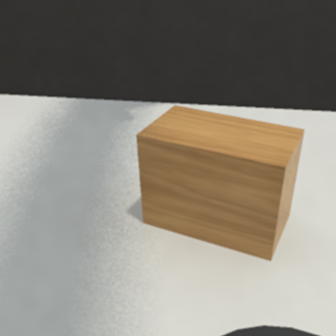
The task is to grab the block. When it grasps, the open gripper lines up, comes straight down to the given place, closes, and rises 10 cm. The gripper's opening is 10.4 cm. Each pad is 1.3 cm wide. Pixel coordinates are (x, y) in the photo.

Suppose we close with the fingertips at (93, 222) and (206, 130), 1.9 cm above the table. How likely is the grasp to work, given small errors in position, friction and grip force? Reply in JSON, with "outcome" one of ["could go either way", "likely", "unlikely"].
{"outcome": "could go either way"}
